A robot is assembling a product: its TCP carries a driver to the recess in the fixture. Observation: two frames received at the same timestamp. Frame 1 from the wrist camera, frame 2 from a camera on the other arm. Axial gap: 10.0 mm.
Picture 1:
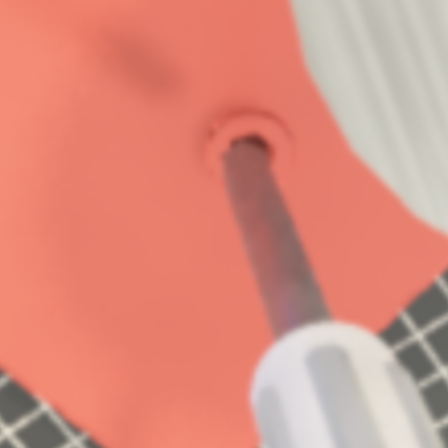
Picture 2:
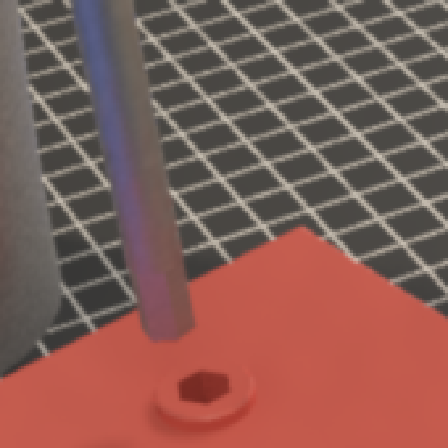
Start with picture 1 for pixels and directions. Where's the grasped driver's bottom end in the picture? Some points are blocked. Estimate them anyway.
(242, 163)
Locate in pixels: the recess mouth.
(250, 156)
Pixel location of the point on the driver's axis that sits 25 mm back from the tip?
(265, 224)
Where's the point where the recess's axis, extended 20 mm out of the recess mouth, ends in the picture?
(257, 208)
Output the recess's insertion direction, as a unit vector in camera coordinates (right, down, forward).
[-0.02, -0.56, 0.83]
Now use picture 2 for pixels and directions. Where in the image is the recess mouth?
(203, 387)
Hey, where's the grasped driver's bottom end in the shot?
(169, 330)
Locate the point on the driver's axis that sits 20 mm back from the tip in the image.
(139, 186)
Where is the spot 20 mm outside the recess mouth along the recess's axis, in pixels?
(182, 256)
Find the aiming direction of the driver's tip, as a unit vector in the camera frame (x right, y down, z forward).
[0.11, 0.77, 0.63]
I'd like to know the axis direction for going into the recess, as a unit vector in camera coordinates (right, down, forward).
[0.07, 0.72, 0.69]
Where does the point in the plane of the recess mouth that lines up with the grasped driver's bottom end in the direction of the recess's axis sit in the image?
(180, 394)
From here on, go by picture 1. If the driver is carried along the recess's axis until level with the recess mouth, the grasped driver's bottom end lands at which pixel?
(239, 138)
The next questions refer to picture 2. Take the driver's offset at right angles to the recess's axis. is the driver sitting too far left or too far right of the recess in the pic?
too far left
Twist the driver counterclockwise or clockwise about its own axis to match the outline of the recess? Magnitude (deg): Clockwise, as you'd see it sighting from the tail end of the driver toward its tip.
15° clockwise
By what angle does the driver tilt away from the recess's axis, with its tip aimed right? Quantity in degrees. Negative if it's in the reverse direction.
2
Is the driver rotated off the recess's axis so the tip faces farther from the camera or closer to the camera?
Closer
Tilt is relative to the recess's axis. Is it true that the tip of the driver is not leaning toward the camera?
No
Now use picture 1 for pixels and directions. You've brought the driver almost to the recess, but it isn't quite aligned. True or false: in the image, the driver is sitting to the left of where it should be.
True
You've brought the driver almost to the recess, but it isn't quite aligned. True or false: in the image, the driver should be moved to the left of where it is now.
False
